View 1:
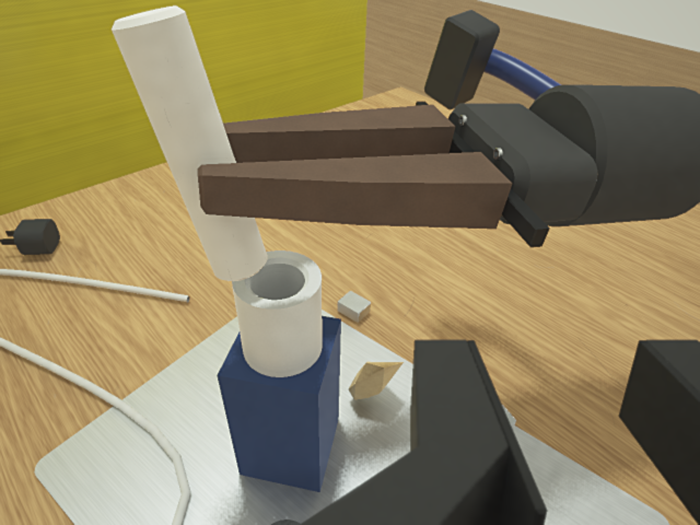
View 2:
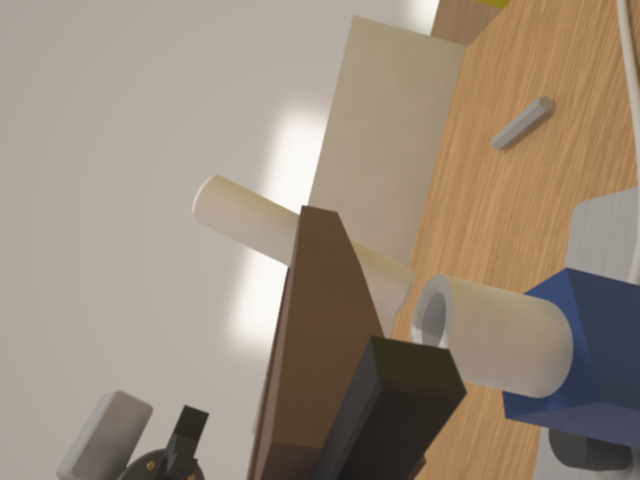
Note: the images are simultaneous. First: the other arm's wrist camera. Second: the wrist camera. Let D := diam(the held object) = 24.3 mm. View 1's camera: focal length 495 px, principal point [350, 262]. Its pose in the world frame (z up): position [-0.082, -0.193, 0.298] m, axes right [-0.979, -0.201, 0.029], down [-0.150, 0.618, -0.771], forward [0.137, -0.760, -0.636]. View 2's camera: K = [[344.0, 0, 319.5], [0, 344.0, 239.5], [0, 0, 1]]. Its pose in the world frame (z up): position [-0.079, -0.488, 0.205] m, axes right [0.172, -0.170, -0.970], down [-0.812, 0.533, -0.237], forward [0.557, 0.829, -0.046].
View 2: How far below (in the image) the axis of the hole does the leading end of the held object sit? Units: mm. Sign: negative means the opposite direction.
-9

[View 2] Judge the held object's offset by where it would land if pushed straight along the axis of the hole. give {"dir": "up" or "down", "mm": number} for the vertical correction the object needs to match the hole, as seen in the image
{"dir": "down", "mm": 9}

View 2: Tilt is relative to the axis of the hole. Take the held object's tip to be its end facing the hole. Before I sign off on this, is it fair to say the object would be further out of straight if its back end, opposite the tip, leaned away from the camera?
Yes

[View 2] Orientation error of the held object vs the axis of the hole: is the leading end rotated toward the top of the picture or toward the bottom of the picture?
down

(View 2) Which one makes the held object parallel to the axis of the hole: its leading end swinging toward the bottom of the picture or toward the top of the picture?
up

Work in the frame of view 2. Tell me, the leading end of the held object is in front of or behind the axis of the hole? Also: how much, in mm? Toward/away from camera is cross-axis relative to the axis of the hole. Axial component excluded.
behind, 12 mm

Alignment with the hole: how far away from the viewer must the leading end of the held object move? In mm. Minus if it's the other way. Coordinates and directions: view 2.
-12
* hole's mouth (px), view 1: [277, 277]
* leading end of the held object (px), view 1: [242, 267]
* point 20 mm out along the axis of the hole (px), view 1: [274, 243]
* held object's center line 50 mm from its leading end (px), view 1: [202, 163]
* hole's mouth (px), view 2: [429, 321]
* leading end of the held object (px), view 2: [403, 294]
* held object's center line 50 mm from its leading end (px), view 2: [306, 246]
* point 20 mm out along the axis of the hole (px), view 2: [384, 310]
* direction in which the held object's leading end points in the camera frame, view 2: [0.90, 0.44, -0.04]
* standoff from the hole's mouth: 9 mm
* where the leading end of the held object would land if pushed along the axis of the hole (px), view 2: [422, 299]
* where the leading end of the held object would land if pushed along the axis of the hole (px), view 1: [244, 283]

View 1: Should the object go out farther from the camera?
Yes
